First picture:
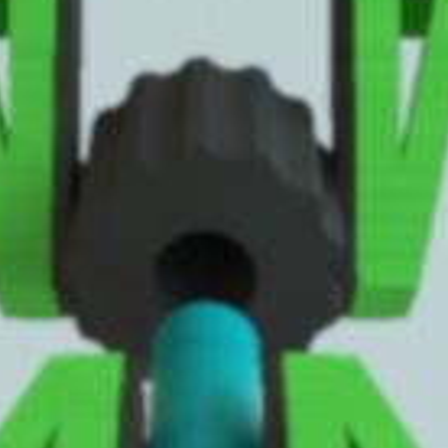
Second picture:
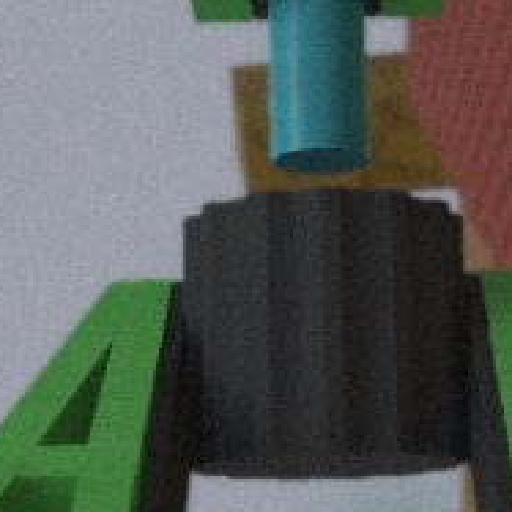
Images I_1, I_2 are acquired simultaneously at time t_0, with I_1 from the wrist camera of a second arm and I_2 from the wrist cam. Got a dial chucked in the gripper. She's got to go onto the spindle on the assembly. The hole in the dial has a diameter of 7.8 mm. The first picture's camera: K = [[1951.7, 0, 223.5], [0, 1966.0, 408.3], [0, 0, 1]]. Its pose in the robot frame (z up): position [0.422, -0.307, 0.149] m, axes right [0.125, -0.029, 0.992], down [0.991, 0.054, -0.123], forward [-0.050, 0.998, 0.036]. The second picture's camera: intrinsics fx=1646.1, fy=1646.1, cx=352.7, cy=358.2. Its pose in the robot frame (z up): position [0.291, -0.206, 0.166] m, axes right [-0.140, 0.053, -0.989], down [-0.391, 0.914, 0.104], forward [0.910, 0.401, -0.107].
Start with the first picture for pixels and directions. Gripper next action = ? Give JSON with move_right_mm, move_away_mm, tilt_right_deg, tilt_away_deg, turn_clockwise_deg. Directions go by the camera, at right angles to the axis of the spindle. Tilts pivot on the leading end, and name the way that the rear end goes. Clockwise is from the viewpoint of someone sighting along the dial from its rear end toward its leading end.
{"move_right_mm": 0.2, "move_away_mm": 2.9, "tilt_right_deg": 0, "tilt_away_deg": 0, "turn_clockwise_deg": 0}
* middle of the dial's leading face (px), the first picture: (204, 279)
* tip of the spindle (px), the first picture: (205, 350)
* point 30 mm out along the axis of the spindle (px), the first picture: (208, 180)
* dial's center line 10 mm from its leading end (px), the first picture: (205, 221)
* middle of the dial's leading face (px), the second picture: (322, 222)
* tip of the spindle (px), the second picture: (320, 162)
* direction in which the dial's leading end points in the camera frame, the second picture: [-0.03, -0.99, 0.16]
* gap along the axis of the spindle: 5 mm
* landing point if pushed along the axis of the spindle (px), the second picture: (320, 151)
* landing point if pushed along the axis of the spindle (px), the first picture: (204, 313)
